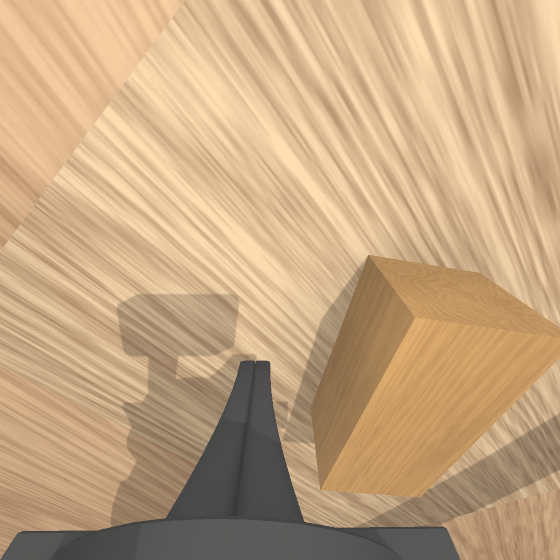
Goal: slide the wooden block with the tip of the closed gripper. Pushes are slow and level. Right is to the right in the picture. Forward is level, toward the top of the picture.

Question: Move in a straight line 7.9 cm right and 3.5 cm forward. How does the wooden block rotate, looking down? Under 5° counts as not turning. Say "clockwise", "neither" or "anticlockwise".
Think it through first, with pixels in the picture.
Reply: The push goes from (255, 363) to (461, 297).
In the picture, it goes mostly right.
The center of mass is at (396, 386). Projected to the push's height, it's at (394, 381).
The push's line passes above the center of mass.
Pushing right, above the center of mass, turns it clockwise.
Answer: clockwise

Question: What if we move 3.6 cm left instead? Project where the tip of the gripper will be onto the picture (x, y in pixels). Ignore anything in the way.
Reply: (173, 364)

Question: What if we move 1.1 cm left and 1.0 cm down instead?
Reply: (233, 346)

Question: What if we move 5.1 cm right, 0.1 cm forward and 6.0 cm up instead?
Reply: (450, 557)

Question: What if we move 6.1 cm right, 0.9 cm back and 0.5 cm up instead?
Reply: (391, 385)

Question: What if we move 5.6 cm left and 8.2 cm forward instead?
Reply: (40, 159)
